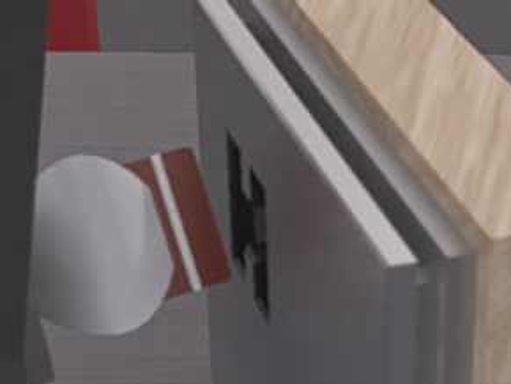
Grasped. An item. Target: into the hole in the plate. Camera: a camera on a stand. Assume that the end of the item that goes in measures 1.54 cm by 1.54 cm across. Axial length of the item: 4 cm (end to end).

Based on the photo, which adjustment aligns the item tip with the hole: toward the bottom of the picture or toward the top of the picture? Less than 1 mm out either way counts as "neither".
down

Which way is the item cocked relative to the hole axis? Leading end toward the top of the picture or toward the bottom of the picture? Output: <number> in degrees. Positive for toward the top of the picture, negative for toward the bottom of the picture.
9

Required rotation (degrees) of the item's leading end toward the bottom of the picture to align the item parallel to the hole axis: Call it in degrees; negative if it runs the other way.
9

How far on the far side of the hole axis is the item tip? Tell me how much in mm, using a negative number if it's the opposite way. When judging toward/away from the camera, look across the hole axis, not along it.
-2.4

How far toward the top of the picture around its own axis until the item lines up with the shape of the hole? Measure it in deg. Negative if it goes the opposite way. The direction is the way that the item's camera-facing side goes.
-29

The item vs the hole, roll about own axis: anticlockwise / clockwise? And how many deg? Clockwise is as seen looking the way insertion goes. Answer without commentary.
29° anticlockwise
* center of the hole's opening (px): (247, 226)
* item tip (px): (203, 215)
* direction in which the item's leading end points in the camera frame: [0.92, -0.31, 0.26]
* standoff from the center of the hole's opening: 5.4 mm
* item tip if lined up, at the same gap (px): (202, 232)
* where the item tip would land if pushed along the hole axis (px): (249, 209)
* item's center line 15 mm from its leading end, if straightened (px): (72, 233)
